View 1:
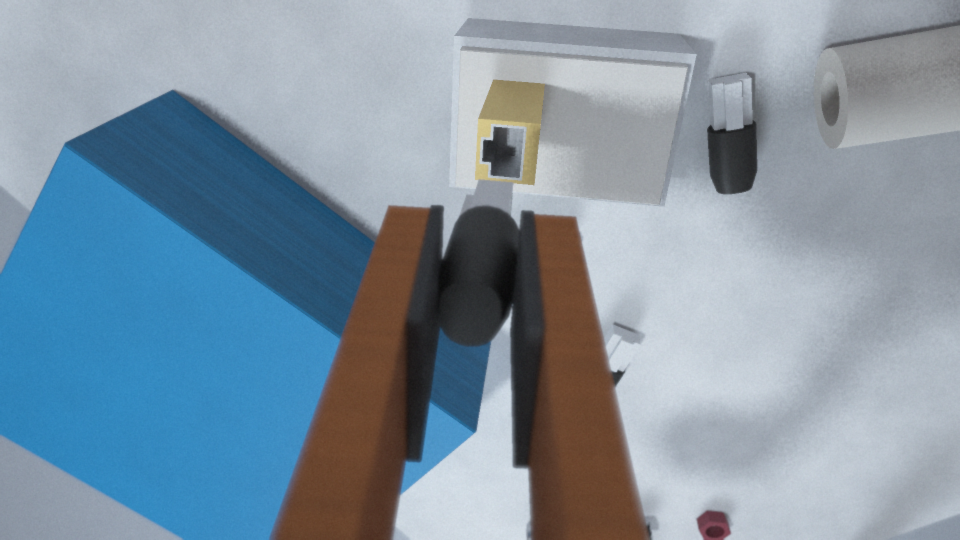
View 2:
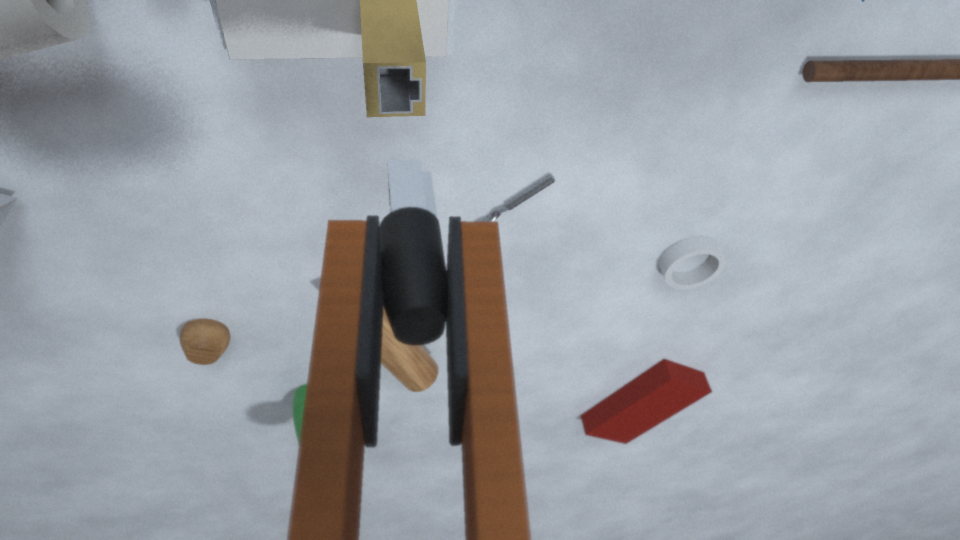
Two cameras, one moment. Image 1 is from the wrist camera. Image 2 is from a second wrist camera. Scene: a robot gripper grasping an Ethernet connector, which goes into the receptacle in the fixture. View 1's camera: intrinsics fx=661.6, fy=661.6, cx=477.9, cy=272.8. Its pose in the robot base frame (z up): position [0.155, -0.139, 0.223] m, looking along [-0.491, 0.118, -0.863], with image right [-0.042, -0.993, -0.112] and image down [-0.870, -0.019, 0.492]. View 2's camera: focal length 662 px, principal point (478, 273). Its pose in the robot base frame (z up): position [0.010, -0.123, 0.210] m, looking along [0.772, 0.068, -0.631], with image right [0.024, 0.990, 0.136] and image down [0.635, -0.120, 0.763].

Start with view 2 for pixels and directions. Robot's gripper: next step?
It's lined up and straight, so guide it straight in.
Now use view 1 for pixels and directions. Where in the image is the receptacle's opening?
(506, 152)
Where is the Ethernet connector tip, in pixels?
(494, 208)
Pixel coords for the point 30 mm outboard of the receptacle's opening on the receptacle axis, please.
(495, 204)
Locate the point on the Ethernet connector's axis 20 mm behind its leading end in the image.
(482, 257)
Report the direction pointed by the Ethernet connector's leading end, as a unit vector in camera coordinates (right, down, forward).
[0.11, -0.49, 0.86]
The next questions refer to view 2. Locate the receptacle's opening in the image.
(395, 90)
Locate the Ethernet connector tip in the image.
(404, 180)
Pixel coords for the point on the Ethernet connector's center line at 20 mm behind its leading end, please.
(411, 251)
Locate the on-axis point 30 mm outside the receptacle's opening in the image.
(403, 174)
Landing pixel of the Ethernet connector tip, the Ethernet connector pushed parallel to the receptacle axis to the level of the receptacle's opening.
(395, 90)
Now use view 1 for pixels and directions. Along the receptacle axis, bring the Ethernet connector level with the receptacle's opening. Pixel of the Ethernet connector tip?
(506, 152)
